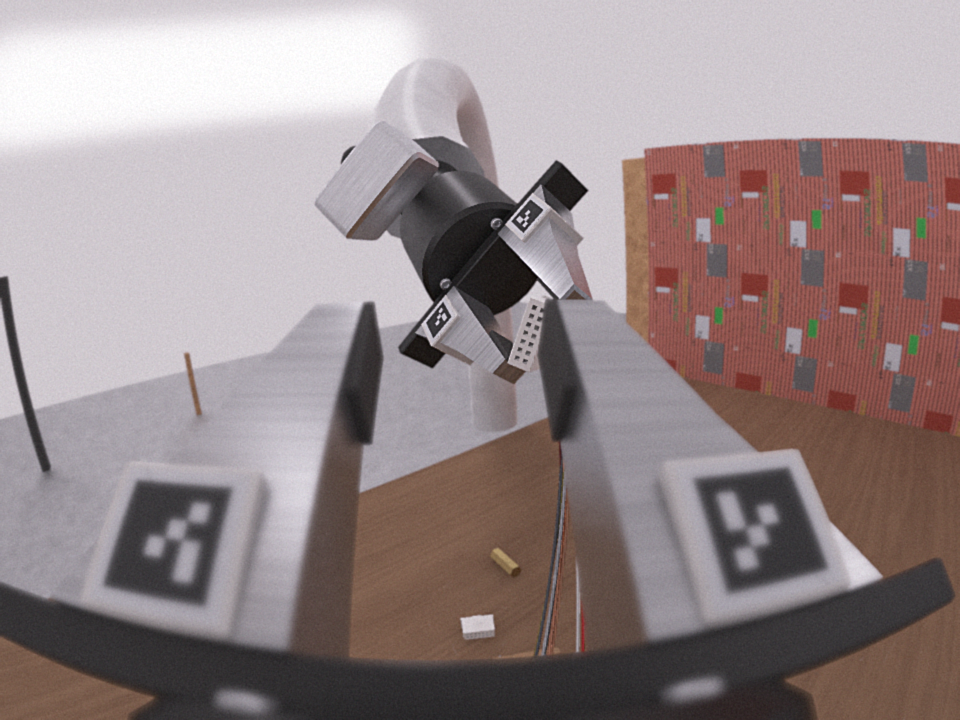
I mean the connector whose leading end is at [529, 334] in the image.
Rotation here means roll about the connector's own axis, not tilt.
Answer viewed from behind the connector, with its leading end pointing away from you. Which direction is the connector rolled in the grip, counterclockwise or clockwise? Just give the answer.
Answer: clockwise
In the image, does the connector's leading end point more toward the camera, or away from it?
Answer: toward
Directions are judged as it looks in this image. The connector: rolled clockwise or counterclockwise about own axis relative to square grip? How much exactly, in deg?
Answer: counterclockwise, 23°
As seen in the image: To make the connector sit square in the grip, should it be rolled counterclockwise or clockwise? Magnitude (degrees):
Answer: clockwise, 23°
